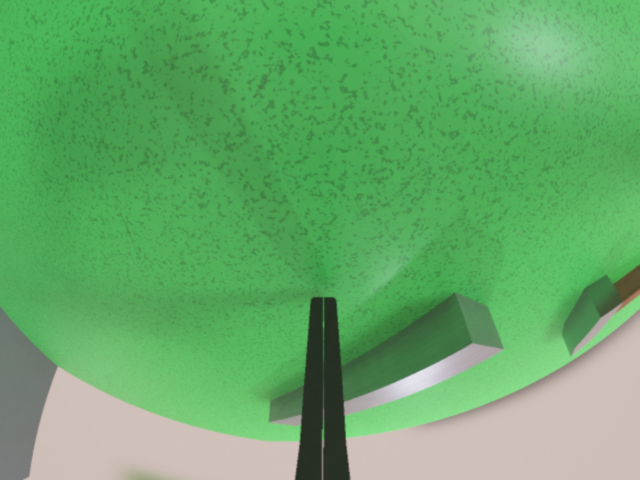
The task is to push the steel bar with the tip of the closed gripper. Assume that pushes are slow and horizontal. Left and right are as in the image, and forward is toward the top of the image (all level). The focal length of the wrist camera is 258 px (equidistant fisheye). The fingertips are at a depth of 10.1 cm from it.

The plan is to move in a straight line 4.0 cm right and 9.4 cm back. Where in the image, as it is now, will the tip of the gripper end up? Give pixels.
(378, 372)

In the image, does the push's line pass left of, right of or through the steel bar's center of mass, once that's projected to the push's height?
Right of it

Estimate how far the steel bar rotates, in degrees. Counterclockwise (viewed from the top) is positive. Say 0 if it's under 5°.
-14

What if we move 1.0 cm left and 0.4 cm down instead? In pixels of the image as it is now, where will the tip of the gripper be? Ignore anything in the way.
(298, 292)

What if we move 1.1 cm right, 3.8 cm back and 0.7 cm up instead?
(343, 354)
